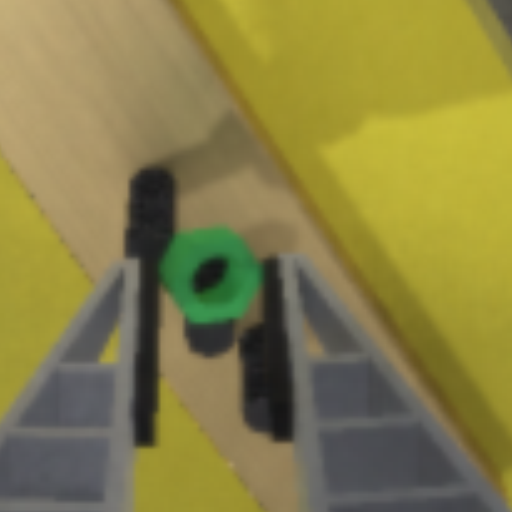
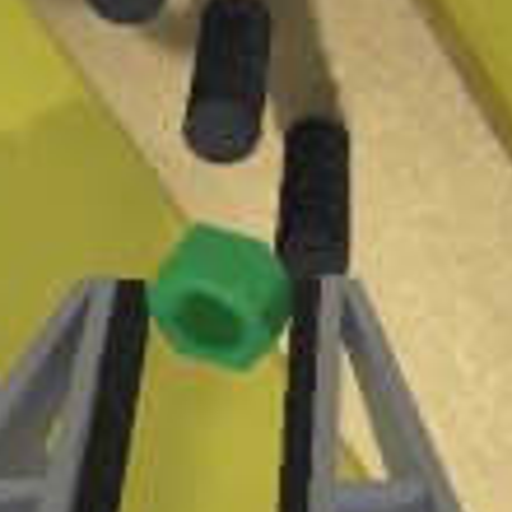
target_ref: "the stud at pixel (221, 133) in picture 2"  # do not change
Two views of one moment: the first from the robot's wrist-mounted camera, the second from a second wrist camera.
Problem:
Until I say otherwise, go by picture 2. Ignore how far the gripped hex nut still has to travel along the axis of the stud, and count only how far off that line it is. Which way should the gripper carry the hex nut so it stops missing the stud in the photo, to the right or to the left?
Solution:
It should carry it to the left.
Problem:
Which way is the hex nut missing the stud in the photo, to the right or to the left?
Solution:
It's missing it to the right.
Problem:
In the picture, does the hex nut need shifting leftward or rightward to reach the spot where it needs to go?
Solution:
It needs shifting leftward.
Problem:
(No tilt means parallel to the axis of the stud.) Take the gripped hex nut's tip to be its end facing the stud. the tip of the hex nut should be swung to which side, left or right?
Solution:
left
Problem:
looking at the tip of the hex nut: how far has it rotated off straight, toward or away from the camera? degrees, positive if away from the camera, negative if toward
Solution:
-14.3°
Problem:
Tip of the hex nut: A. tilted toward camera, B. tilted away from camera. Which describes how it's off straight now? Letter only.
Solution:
A
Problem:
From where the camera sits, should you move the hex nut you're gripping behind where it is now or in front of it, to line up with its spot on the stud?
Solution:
In front
